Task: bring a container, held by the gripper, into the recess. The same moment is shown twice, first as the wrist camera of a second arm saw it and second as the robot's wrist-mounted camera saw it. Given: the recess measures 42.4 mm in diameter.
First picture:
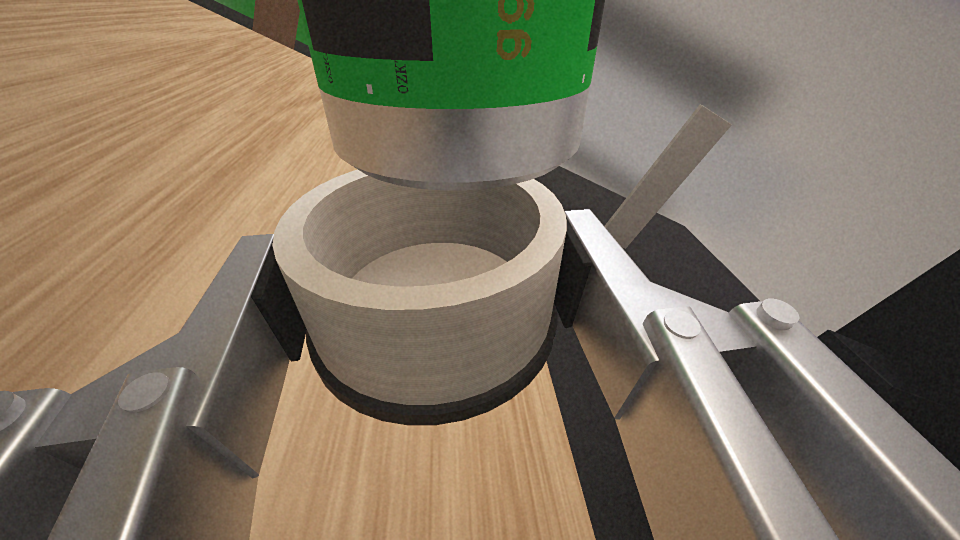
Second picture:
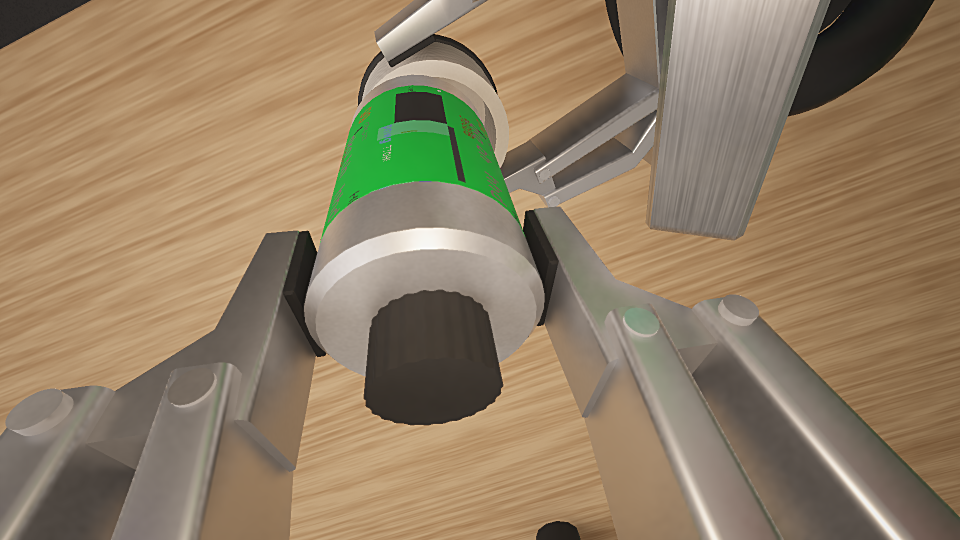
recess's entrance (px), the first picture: (425, 210)
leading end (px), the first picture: (458, 145)
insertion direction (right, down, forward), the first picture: [0.00, 0.78, 0.63]
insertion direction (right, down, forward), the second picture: [-0.17, -0.69, 0.70]
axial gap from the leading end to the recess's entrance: 10.8 mm
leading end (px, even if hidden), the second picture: (420, 144)
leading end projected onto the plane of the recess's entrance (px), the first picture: (460, 200)
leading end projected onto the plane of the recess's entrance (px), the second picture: (418, 129)

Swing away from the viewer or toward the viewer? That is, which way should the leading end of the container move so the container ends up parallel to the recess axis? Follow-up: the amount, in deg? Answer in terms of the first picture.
away, 1°
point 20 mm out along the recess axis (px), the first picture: (412, 93)

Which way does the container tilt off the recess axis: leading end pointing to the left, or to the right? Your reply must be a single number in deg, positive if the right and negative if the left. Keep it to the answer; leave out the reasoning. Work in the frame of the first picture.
0

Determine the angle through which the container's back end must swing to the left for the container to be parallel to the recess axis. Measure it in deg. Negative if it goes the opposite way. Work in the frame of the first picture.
0
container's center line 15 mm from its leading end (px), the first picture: (455, 44)
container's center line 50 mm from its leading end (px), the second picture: (426, 248)
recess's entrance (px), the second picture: (436, 143)

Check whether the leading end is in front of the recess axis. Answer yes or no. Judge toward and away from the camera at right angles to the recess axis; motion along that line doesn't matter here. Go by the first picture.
no

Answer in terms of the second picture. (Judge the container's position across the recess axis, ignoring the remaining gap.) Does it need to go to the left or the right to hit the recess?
right

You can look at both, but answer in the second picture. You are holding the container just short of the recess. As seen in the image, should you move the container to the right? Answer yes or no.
Yes
